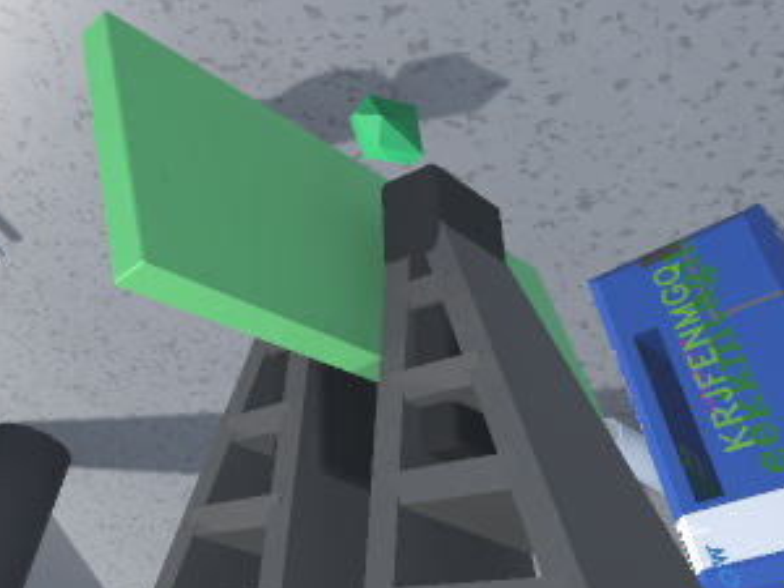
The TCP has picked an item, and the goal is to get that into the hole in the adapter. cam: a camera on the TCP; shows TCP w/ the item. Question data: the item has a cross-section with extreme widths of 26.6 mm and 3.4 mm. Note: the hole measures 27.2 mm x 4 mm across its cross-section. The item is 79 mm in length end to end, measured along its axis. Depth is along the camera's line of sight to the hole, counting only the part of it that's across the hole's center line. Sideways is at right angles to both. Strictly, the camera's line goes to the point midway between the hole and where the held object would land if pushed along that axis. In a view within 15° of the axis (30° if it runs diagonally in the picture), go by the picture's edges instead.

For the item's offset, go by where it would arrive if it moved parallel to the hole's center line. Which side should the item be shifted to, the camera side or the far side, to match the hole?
The far side, 0.9 mm.

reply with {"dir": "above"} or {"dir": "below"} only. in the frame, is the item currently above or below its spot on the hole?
{"dir": "below"}

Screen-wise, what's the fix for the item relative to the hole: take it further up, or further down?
Take it further up on the screen.

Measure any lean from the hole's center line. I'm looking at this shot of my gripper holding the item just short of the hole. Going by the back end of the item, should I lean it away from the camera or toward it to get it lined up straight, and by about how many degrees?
Away from the camera, 6°

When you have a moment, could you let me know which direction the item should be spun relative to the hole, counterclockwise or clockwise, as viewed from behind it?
Clockwise

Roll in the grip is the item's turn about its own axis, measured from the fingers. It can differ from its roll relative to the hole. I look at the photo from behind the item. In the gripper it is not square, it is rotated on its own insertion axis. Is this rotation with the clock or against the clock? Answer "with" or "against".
against

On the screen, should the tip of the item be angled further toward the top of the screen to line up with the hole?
No

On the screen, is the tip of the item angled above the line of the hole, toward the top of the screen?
Yes
